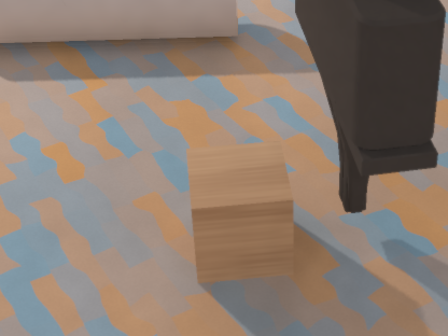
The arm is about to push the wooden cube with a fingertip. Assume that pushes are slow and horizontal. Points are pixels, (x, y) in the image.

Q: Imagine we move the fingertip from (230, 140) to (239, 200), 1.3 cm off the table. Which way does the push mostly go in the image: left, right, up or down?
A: down

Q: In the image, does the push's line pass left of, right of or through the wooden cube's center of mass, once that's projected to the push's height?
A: Through it

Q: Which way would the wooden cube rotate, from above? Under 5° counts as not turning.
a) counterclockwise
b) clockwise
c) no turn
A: c
